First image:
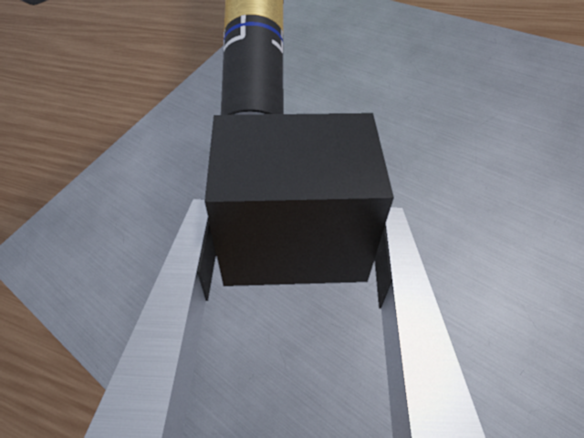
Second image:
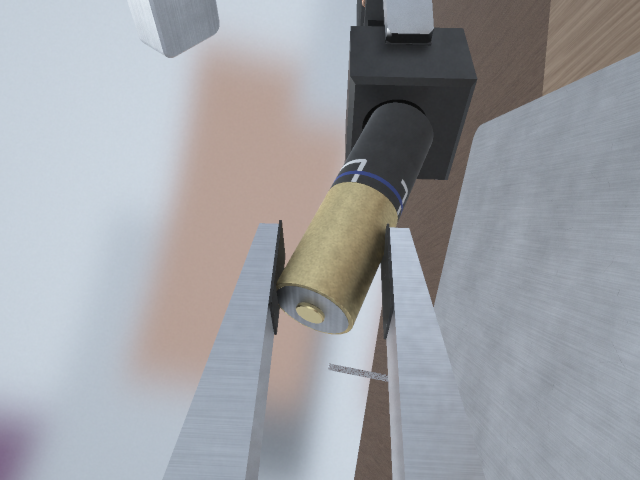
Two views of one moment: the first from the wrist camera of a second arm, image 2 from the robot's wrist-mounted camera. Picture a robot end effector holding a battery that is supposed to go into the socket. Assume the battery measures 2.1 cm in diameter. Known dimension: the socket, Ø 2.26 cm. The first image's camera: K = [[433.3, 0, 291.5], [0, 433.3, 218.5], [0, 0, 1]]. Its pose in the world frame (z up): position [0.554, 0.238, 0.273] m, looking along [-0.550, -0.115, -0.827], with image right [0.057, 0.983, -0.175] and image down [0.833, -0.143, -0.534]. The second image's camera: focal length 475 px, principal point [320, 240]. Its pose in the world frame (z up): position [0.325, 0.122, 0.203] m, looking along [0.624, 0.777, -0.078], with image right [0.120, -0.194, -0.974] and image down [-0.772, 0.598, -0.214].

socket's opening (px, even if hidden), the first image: [279, 152]
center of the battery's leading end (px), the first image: [252, 126]
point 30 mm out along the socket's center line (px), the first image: [277, 93]
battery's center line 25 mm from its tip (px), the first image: [253, 62]
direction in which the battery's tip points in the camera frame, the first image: [0.01, 0.96, -0.29]
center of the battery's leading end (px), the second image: [401, 130]
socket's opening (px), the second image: [394, 126]
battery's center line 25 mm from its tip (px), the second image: [374, 183]
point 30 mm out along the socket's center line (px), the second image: [399, 188]
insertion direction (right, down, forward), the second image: [0.04, -0.79, 0.62]
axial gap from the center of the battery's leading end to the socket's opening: 13 mm
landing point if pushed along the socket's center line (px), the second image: [398, 105]
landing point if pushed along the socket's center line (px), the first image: [251, 153]
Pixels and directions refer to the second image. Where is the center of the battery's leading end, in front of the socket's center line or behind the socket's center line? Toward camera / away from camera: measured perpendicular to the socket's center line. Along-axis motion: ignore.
in front
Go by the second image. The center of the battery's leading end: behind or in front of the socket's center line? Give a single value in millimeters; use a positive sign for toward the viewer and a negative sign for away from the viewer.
+8
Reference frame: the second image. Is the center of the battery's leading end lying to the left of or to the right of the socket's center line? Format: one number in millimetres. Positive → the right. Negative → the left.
+2
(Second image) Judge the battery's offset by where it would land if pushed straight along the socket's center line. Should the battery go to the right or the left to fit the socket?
It should go to the left.
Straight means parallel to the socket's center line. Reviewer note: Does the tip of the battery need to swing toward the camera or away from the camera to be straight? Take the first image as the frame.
The tip needs to swing 21° toward the camera.
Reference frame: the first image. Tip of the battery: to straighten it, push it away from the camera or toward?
Toward
